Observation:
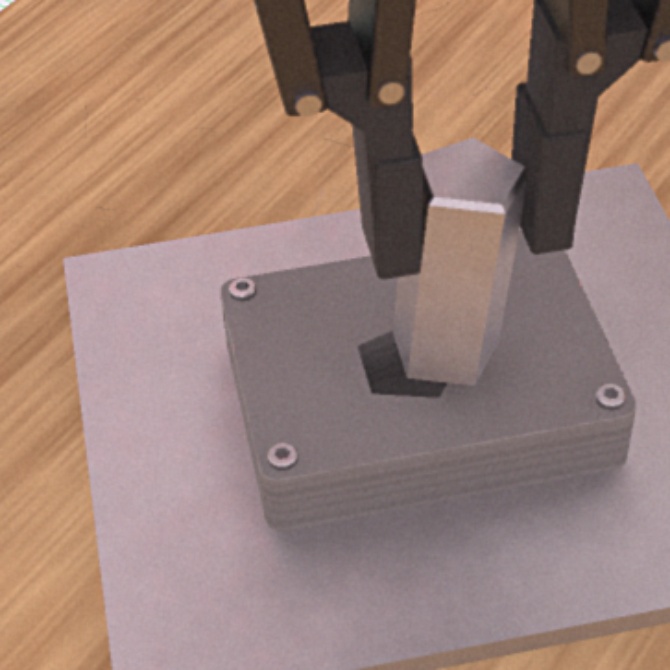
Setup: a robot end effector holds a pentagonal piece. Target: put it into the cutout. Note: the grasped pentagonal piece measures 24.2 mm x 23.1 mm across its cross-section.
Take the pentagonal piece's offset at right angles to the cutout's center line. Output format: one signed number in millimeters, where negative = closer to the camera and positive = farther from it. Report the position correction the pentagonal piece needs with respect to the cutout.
2.3

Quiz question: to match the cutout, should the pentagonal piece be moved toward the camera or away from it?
Away from it

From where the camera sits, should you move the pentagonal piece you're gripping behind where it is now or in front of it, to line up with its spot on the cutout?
Behind

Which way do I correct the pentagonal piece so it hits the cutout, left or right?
left

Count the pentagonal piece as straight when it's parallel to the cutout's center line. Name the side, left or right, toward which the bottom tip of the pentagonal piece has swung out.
left
